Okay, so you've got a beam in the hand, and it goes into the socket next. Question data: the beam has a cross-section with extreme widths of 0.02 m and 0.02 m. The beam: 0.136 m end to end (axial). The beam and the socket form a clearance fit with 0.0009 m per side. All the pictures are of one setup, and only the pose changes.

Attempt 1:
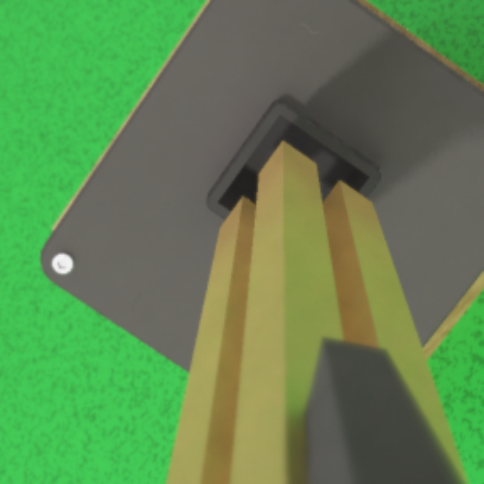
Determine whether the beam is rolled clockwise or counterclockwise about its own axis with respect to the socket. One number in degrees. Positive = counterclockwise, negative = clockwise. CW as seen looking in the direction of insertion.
0.0

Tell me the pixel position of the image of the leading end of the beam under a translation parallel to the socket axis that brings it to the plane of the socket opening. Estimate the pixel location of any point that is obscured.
[294, 191]

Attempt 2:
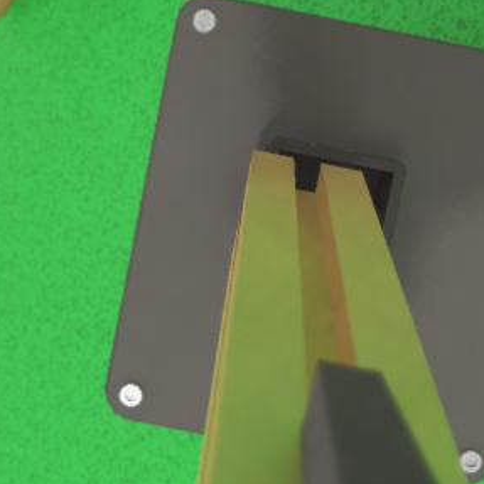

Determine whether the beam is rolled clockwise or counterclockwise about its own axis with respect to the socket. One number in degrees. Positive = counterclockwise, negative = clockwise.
0.0

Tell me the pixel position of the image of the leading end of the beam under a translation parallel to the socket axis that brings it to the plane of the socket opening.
[295, 211]

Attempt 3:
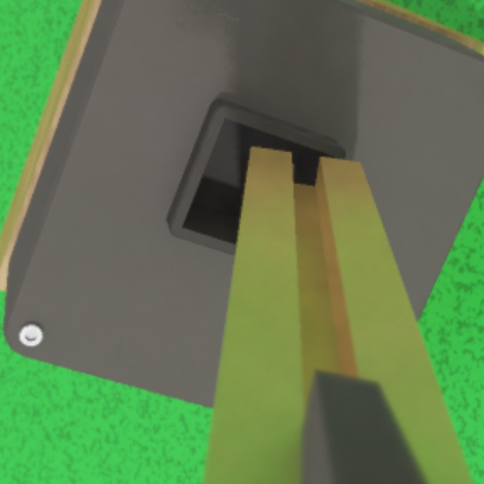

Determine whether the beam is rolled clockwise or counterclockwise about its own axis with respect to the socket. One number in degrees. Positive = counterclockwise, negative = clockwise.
13.4

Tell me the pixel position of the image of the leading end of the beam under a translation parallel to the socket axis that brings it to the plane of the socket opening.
[294, 202]

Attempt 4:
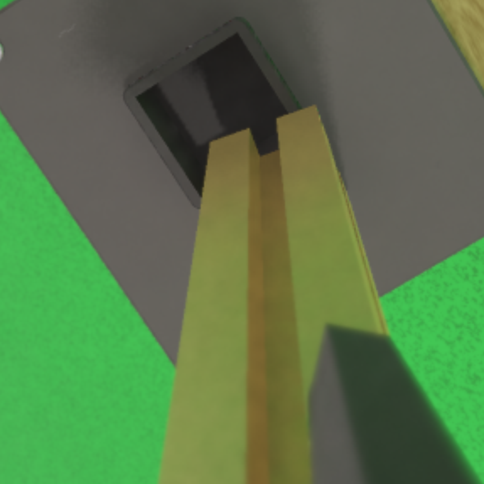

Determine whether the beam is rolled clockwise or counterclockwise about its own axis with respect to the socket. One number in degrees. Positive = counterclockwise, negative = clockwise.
-12.3

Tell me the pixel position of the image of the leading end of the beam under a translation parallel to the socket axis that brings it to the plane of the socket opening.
[281, 173]

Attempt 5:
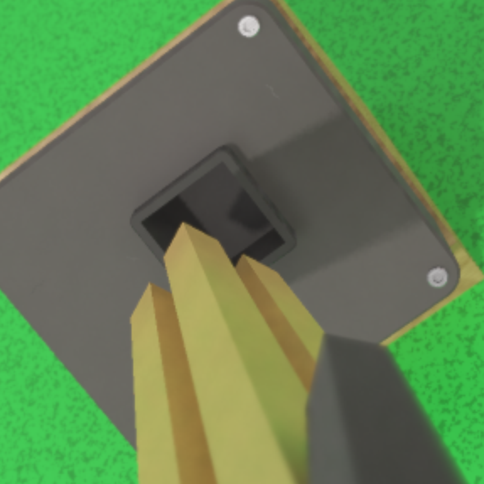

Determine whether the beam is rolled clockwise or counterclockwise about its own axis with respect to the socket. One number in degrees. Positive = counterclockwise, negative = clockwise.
23.4

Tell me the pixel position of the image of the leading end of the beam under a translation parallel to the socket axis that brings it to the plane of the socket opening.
[213, 250]

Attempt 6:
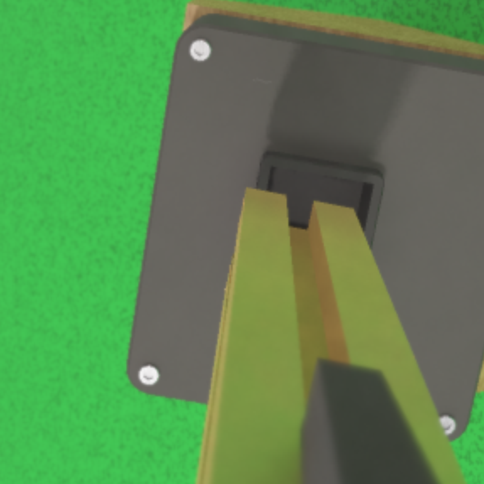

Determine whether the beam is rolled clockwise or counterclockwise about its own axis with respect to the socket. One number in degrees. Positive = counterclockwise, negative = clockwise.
-1.6

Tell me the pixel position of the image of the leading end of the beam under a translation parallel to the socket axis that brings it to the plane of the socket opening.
[287, 211]

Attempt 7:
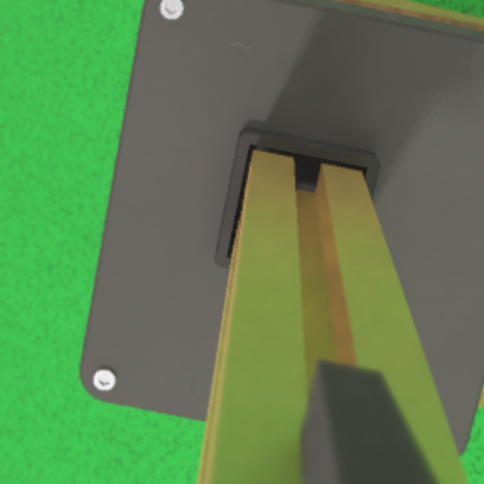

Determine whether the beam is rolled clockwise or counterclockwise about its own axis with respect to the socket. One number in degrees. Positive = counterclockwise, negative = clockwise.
0.0

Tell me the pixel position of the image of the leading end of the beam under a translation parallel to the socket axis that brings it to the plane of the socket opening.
[296, 213]

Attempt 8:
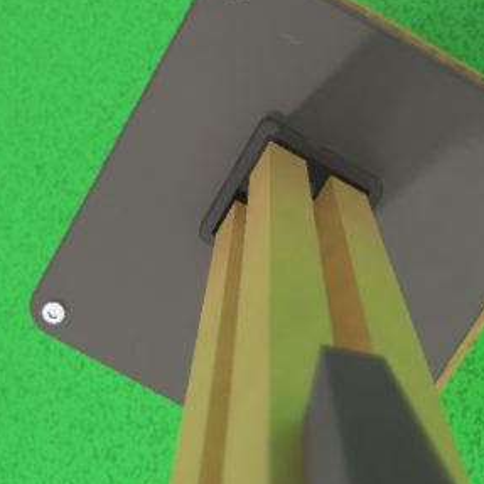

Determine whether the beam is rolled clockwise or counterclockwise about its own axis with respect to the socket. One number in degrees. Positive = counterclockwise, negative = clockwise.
0.0

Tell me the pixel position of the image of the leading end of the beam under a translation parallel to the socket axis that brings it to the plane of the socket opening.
[290, 210]
